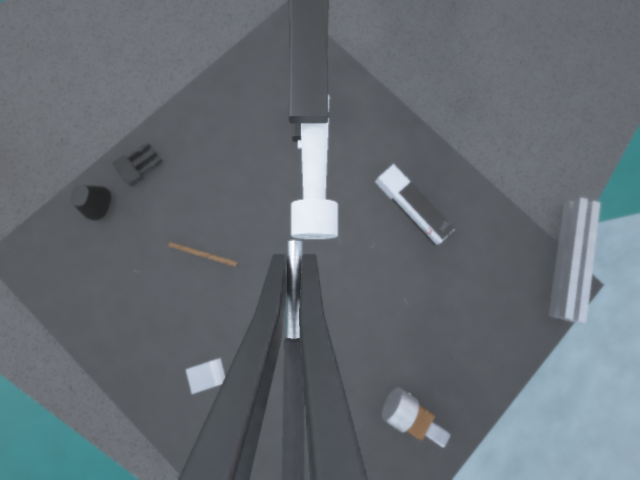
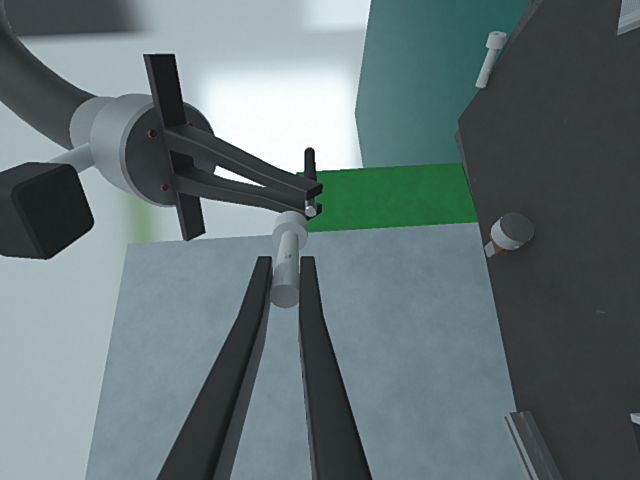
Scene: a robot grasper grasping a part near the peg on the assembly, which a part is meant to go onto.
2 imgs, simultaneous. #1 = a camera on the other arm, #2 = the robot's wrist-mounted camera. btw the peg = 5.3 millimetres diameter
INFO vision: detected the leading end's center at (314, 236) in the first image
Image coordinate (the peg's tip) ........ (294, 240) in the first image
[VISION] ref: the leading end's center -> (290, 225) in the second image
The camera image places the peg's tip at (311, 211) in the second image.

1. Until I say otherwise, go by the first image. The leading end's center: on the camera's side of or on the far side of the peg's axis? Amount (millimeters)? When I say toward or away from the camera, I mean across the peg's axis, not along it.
9.3 mm to the camera's side
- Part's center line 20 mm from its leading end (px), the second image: (288, 249)
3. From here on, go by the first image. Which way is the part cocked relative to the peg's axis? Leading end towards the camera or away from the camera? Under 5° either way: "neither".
neither
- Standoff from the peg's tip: 0.1 mm
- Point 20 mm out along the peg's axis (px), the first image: (295, 185)
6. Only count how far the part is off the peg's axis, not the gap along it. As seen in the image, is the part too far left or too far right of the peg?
Too far right
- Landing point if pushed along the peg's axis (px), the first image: (314, 236)
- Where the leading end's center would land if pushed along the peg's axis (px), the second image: (290, 225)
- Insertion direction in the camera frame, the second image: [-0.02, -0.51, 0.86]
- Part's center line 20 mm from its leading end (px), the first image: (314, 177)
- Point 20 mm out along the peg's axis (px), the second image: (311, 234)
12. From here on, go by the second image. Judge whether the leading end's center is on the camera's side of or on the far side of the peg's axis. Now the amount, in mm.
7.3 mm to the far side
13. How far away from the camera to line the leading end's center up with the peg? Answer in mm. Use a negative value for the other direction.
-7.3
